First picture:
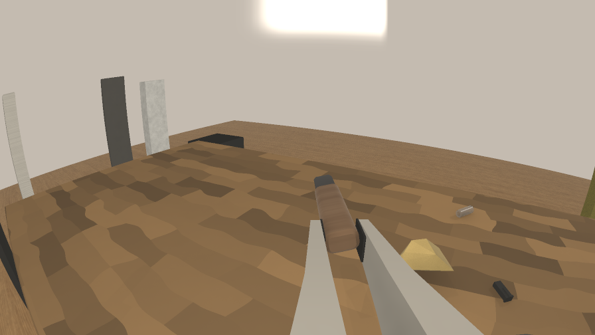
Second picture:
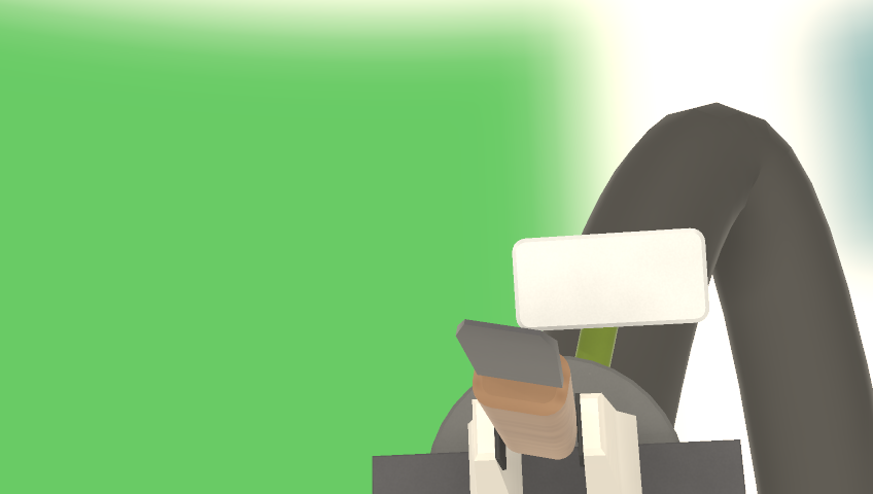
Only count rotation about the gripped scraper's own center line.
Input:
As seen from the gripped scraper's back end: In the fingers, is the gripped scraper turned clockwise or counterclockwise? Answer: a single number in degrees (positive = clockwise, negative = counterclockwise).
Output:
-12

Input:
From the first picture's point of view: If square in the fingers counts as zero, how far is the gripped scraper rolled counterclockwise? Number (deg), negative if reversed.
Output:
12

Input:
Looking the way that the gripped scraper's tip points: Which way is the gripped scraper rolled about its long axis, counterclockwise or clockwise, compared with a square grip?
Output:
Counterclockwise

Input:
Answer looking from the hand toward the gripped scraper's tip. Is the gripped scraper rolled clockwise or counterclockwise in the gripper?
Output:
Counterclockwise
